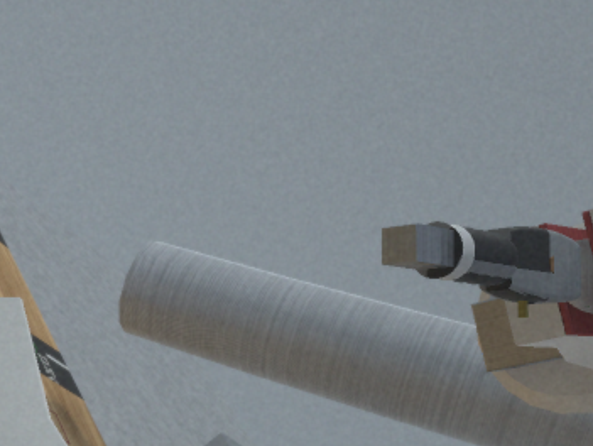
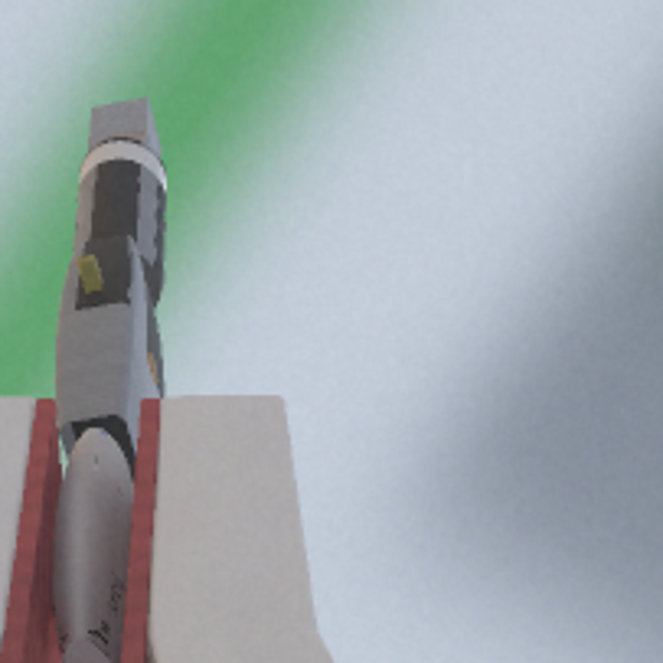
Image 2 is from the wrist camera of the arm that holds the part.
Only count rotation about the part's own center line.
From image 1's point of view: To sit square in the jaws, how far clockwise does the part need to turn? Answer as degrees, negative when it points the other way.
-11
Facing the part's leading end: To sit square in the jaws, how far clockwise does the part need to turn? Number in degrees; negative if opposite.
-11
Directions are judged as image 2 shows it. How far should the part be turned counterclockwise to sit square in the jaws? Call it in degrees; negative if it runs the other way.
-11
